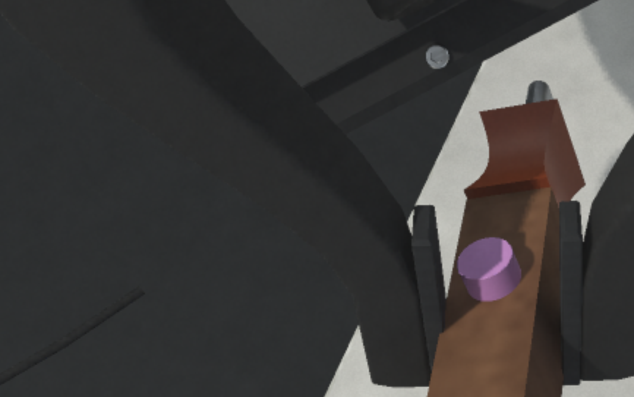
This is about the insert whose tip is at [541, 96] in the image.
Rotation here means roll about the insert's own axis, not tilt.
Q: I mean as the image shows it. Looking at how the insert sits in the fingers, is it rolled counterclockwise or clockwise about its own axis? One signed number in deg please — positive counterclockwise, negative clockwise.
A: 15

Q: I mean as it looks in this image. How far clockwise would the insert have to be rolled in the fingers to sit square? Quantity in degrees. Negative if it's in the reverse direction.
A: 15

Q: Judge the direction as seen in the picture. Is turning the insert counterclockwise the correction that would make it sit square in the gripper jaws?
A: no
